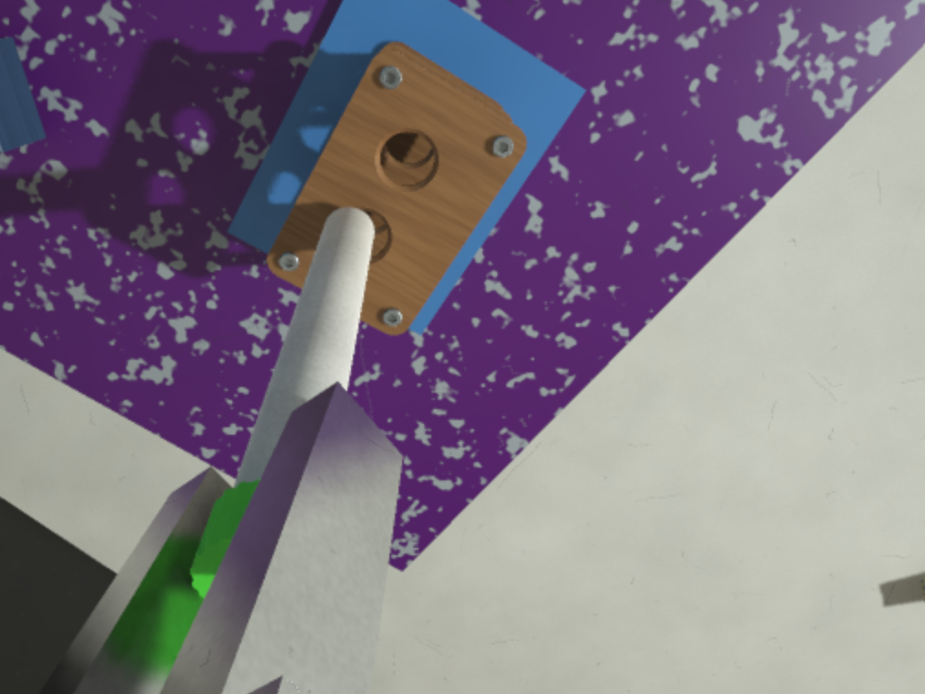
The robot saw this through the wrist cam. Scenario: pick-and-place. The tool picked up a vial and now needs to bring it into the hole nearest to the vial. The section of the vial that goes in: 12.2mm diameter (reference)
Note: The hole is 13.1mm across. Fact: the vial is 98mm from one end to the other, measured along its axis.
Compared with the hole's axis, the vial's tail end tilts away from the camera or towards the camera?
away

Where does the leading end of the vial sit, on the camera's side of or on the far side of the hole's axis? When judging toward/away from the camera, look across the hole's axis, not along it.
camera's side

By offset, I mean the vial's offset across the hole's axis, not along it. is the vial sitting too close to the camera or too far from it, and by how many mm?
too close to the camera, 2.3 mm
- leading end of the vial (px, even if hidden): (349, 228)
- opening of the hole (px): (361, 236)
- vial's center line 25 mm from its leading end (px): (337, 276)
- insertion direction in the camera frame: [0.02, -0.40, 0.92]
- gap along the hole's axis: 3.3 mm
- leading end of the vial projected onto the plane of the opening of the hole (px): (351, 224)
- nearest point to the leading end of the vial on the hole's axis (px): (360, 241)
